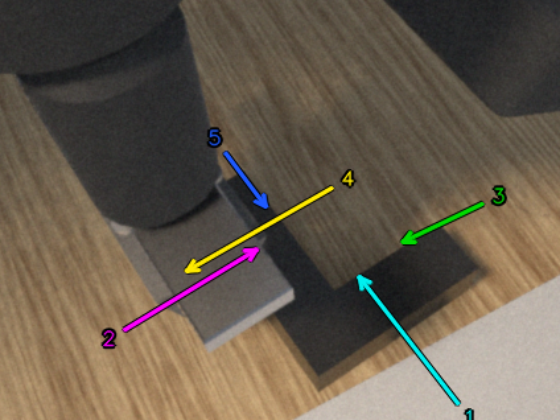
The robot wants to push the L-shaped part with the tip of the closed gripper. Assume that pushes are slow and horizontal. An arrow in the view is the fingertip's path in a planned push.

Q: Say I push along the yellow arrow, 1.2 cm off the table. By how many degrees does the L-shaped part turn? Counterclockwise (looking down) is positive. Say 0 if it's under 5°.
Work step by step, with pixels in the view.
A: The push goes from [331, 188] to [187, 270].
In the view, it goes mostly left.
The center of mass is at [324, 282].
The push's line passes above the center of mass.
Pushing left, above the center of mass, turns it counterclockwise.
Answer: 42
